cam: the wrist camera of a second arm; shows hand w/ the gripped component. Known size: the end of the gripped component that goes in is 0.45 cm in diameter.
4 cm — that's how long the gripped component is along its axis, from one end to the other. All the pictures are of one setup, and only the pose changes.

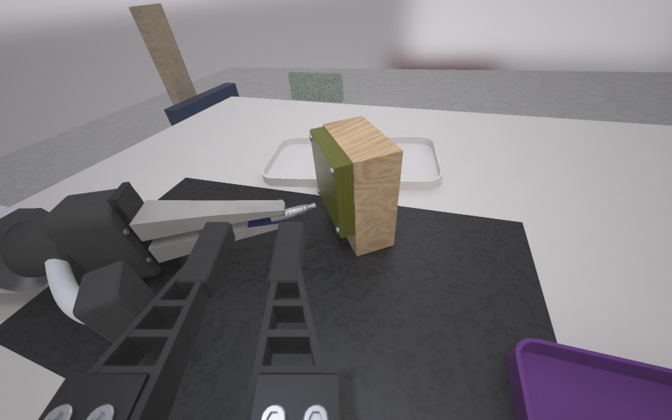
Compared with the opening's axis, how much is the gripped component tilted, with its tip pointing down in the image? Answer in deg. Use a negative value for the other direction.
-2
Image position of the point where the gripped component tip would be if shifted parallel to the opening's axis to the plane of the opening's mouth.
(328, 201)

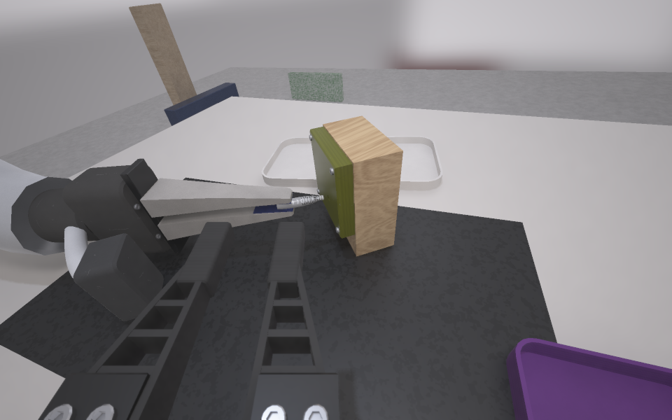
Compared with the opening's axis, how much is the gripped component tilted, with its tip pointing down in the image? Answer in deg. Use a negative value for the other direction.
4
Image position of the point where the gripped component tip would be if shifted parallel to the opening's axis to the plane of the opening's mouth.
(328, 196)

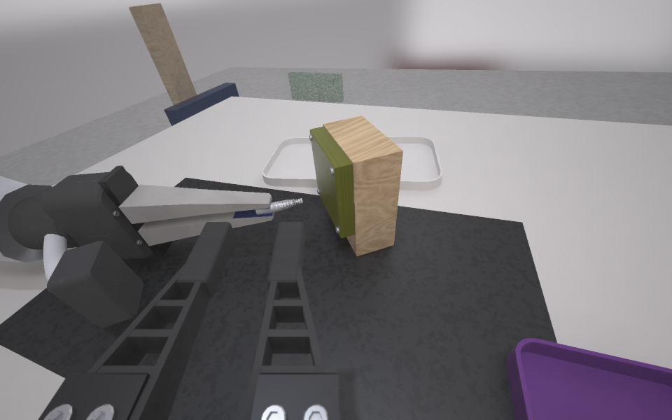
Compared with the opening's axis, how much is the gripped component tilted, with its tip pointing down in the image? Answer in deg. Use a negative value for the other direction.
1
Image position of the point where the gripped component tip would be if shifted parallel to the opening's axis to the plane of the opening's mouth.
(326, 194)

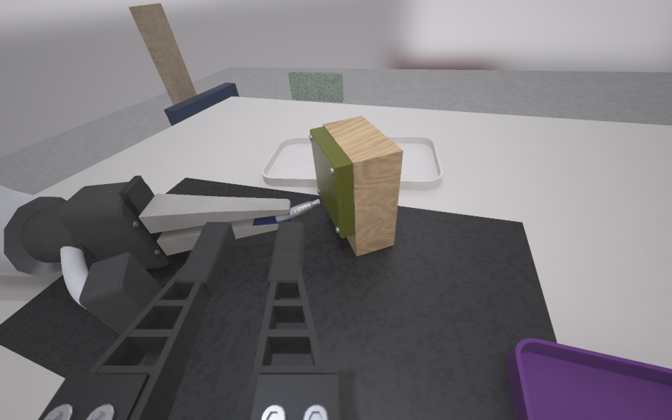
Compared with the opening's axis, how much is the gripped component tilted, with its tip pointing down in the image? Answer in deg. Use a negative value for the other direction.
-8
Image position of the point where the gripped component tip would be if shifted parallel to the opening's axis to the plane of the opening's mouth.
(328, 198)

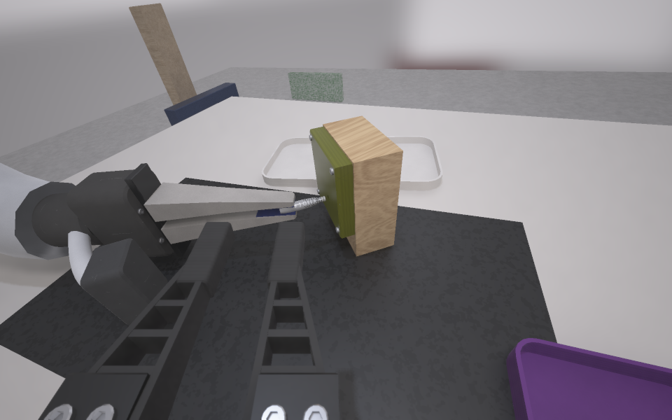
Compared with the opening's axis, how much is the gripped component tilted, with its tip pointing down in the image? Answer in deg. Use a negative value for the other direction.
0
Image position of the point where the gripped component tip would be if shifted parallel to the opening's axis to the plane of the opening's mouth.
(328, 197)

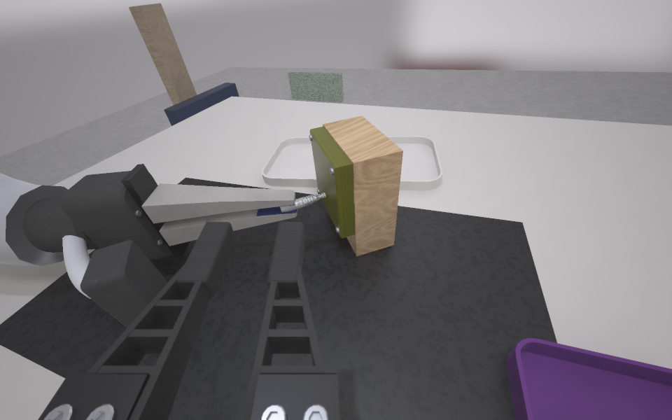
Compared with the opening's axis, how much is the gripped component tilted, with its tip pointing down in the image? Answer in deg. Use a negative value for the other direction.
-3
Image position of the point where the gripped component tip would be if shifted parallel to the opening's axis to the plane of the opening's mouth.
(327, 194)

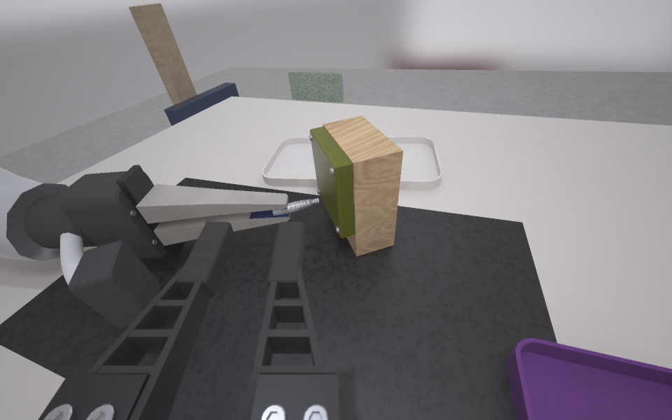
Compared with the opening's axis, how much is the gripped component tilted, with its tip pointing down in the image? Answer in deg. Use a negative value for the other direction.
0
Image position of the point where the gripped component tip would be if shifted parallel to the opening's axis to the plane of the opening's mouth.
(328, 197)

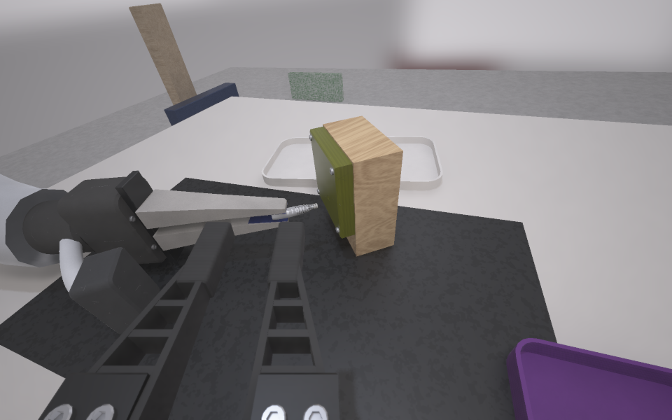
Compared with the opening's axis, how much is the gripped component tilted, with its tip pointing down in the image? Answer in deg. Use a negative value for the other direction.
1
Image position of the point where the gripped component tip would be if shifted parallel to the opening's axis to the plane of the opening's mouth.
(328, 202)
